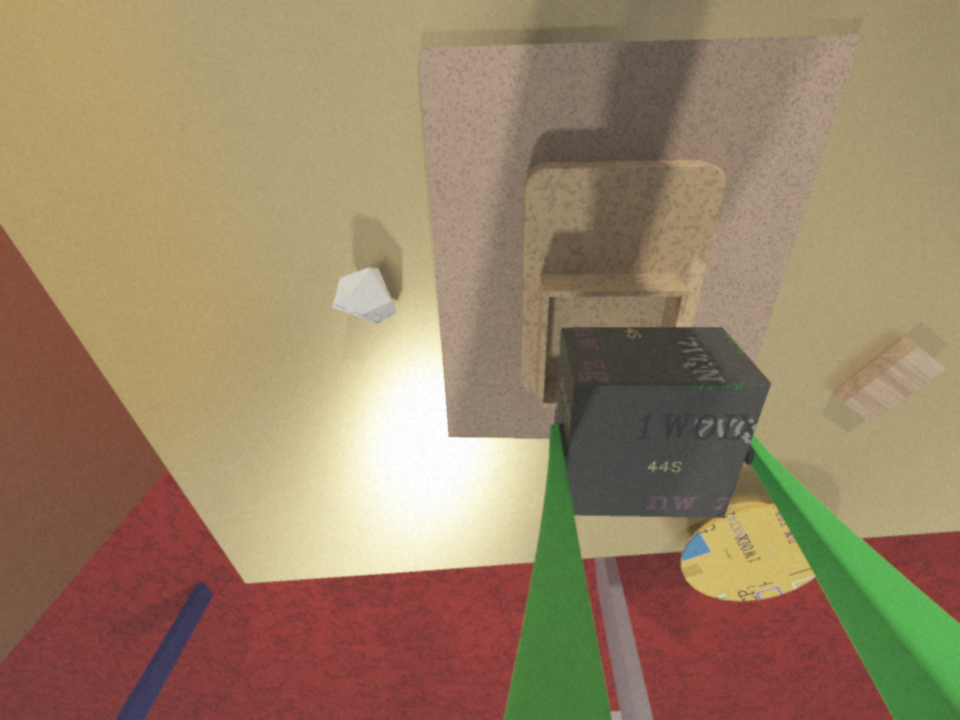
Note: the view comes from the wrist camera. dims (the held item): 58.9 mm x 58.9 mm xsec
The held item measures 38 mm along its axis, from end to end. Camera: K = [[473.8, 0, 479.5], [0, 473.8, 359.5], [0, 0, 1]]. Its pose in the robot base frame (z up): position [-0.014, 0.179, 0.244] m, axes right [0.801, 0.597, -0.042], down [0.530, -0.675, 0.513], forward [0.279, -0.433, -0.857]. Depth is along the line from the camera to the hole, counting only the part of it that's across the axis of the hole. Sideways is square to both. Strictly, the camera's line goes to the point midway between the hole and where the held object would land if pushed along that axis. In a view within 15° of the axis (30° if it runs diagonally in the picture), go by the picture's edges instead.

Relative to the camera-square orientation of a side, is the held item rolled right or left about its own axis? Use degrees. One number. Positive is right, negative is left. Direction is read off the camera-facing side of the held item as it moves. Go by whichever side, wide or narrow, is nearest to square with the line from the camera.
25

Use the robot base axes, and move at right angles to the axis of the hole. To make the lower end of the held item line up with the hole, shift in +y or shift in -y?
-y

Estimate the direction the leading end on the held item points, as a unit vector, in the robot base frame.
[0.00, 0.00, -1.00]

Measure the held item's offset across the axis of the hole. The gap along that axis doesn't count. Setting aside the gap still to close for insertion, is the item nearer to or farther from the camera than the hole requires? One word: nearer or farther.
nearer

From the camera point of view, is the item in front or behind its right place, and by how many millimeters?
In front, 6.0 mm

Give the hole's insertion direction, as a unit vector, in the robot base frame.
[0.00, 0.00, -1.00]

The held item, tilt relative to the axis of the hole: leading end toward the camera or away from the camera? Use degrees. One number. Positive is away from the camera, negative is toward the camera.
0

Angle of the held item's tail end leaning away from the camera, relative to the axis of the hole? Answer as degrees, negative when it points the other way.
0

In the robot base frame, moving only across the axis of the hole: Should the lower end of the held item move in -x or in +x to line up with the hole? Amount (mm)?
+x, 3.9 mm

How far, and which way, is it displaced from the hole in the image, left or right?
3.0 mm right

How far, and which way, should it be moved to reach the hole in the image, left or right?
3.0 mm left
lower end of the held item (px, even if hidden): x=629, y=391
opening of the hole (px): x=607, y=353
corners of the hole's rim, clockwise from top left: x=548, y=297, x=682, y=296, x=659, y=403, x=542, y=403
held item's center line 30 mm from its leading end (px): x=649, y=440
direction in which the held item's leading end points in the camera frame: [0.04, -0.51, 0.86]
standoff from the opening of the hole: 41.9 mm
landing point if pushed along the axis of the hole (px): x=609, y=341
